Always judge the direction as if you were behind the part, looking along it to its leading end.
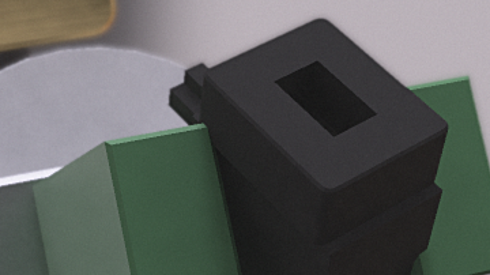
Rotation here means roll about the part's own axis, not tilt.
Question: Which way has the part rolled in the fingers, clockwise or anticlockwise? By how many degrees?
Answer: 17.9° clockwise
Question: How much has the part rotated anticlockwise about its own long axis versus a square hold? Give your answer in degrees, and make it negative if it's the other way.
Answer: -17.9
